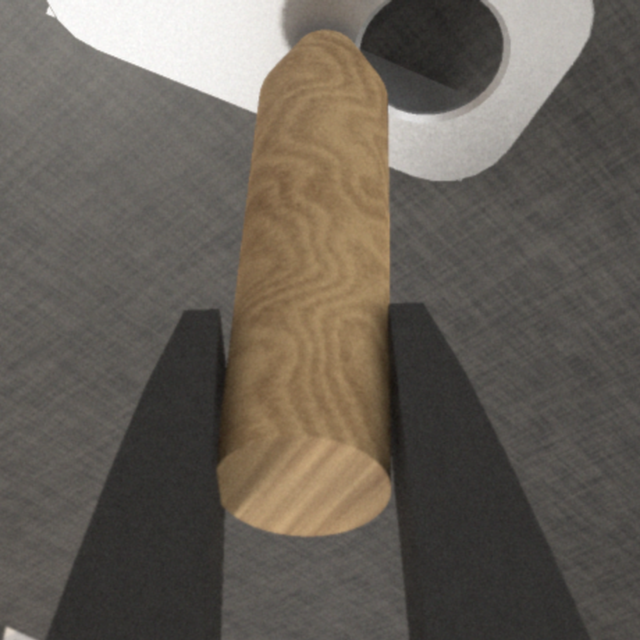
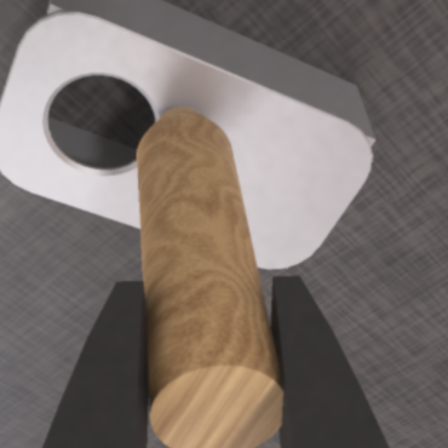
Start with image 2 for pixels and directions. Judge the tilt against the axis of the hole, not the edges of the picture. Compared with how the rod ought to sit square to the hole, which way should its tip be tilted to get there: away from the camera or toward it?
Toward it
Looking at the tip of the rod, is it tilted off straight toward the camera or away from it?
Away
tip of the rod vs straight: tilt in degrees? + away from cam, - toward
+2.2°
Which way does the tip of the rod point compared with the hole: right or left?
Left
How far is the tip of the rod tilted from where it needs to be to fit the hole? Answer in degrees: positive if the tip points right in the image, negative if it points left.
-2.0°
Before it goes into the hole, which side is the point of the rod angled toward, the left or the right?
It's angled toward the left.
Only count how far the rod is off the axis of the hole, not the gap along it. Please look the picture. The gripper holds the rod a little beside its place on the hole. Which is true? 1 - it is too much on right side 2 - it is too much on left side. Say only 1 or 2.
1
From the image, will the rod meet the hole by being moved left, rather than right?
Yes
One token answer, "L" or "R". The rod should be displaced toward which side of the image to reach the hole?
L
